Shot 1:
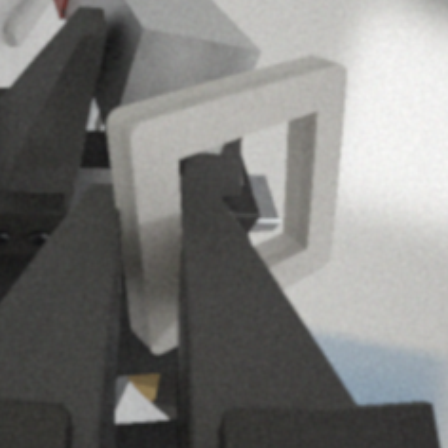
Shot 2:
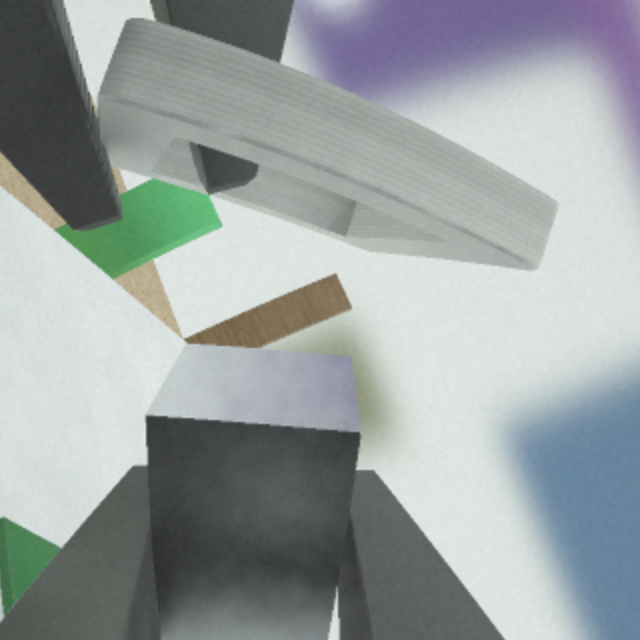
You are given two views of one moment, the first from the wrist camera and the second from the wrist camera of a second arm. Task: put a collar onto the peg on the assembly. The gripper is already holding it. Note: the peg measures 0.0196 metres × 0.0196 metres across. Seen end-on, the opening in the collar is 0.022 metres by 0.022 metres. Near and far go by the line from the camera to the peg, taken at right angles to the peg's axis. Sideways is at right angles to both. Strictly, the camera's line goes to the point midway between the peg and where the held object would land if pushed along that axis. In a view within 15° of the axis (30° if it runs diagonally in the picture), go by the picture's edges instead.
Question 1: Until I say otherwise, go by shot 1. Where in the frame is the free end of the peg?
(185, 96)
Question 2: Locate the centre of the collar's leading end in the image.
(226, 193)
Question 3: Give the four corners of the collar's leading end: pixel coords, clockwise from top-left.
(103, 111), (317, 52), (305, 248), (131, 334)
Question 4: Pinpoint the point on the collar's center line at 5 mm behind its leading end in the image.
(250, 208)
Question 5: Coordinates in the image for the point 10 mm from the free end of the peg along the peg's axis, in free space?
(206, 130)
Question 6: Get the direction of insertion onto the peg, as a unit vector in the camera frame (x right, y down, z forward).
[-0.26, -0.64, 0.73]
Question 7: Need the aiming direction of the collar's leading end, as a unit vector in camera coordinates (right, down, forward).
[-0.54, -0.41, 0.73]
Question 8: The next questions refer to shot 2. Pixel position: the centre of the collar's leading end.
(281, 196)
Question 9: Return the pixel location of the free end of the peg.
(261, 381)
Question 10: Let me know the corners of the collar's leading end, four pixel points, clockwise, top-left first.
(94, 95), (546, 274), (369, 252), (97, 163)
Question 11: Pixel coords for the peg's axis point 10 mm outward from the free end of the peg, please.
(266, 287)
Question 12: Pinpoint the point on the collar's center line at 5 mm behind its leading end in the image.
(298, 145)
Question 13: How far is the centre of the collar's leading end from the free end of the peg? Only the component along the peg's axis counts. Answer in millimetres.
19.4 mm
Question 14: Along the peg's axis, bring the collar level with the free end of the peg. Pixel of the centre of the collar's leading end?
(268, 397)
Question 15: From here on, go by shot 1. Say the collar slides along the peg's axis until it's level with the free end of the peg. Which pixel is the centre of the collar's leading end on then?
(183, 118)
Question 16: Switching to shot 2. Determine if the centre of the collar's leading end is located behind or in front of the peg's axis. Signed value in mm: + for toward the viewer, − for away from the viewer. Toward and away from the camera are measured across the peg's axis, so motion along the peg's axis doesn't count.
4.0
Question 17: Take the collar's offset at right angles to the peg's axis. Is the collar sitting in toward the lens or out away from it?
in
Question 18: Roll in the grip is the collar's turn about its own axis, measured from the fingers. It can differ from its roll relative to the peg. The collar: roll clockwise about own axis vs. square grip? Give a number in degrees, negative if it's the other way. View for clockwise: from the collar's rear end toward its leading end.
-7
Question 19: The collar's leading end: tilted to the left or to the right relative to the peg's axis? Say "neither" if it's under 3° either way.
left
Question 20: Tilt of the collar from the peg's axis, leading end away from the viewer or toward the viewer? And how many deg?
toward, 15°
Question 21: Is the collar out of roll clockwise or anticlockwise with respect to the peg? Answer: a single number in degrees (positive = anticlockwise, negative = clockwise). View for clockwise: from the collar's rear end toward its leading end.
17
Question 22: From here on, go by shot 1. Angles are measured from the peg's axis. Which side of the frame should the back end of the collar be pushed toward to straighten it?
Left
